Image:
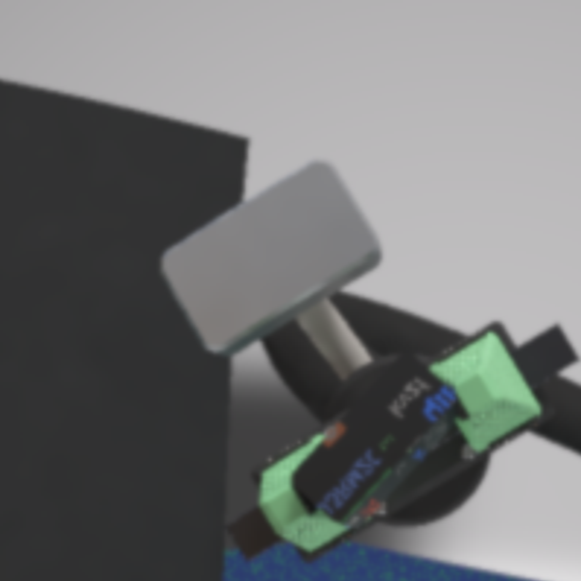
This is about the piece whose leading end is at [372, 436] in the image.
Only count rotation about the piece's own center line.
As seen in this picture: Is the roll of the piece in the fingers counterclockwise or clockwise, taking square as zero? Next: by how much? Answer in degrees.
16.6° counterclockwise

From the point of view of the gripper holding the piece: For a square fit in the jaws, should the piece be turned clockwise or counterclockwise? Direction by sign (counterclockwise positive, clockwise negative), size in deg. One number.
16.6

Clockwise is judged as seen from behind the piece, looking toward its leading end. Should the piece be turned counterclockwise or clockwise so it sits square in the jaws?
counterclockwise

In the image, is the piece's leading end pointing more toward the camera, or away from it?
toward

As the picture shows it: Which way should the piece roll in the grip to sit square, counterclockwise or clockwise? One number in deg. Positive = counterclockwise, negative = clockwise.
-16.6
